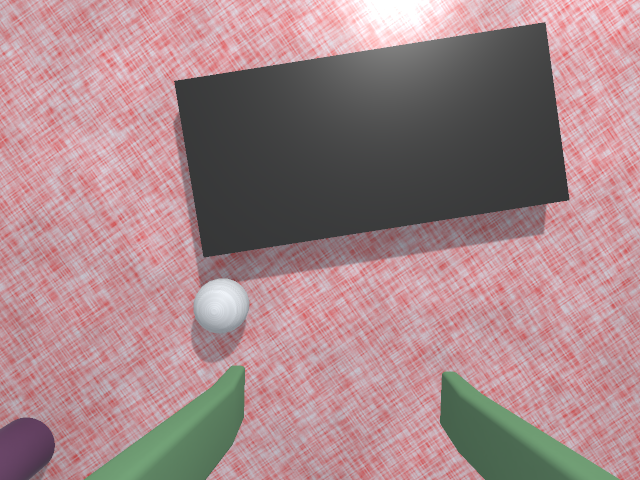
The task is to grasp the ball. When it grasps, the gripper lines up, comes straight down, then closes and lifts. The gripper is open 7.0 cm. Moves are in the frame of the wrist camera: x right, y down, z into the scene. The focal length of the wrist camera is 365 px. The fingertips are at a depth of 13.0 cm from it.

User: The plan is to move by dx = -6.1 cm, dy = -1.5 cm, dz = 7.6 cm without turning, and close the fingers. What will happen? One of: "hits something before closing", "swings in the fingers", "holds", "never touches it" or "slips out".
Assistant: holds

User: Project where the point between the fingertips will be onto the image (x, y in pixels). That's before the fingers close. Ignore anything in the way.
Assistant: (226, 311)
